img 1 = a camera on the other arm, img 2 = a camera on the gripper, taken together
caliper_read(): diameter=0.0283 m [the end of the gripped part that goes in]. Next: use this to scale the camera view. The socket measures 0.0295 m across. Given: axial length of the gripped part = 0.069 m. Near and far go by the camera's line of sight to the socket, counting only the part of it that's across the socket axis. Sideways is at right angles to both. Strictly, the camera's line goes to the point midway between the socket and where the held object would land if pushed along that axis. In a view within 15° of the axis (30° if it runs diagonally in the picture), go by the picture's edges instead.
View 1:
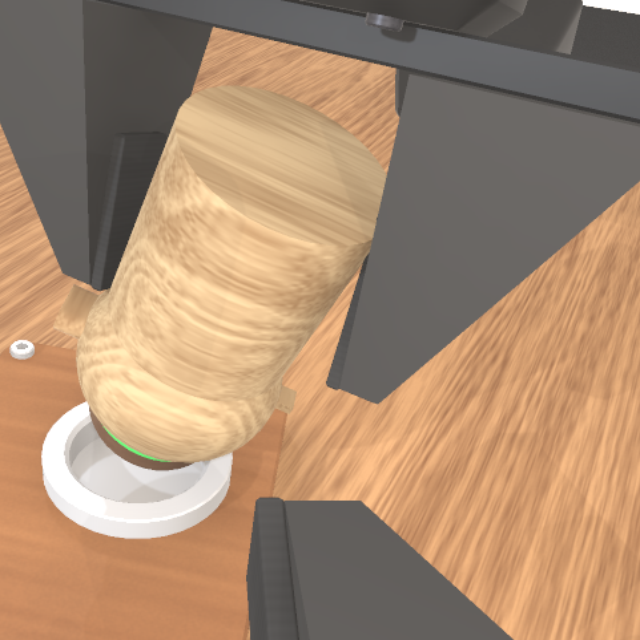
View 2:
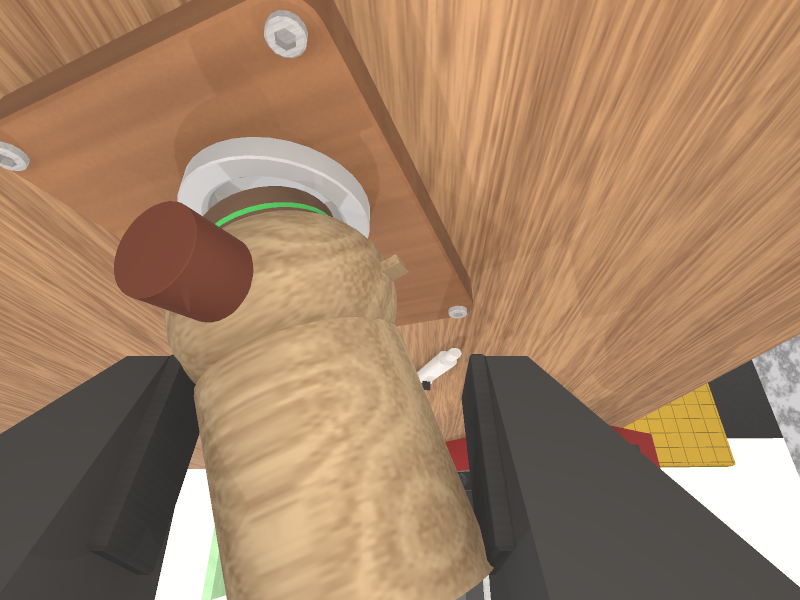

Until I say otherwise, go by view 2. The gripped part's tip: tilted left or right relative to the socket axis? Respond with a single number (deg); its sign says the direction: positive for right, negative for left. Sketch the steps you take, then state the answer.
Tip at (266, 233)
50 mm back along its center line: (336, 477)
If it were straight, that would be at (218, 499)
The difference has a component of 111.3 px right
At about 6.6 px/mm, that's 111.3 / 6.6 = 16.9 mm
Its tail end leans asin(16.9 / 50) = 20° that way, so its tip points left
So: -20
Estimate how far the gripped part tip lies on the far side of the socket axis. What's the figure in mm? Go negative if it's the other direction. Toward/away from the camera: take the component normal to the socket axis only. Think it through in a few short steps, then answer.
View 2: tip at (266, 233), socket at (277, 226)
View 1: tip at (151, 416), socket at (137, 449)
Let g be the gap along the axis, d the offset away from view 2's camera, and s the offset to the right in view 2
s ≈ -2.0 mm
In view 2 it looks 1.9 mm out along the axis: 0.81 g + 0.59 d + 0.01 s = 1.9
In view 1 it looks 7.2 mm out along the axis: 0.73 g - 0.39 d - 0.56 s = 7.2
Solving: g = 5.8 mm, d = -4.7 mm
So: -4.7
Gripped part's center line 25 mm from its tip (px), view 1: (190, 343)
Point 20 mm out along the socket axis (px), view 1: (139, 376)
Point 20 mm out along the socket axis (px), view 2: (264, 306)
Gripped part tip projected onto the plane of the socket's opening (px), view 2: (270, 212)
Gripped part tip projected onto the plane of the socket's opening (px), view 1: (150, 436)
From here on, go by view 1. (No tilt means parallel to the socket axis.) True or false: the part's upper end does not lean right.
false
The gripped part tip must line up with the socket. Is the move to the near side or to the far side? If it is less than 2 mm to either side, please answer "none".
Near side
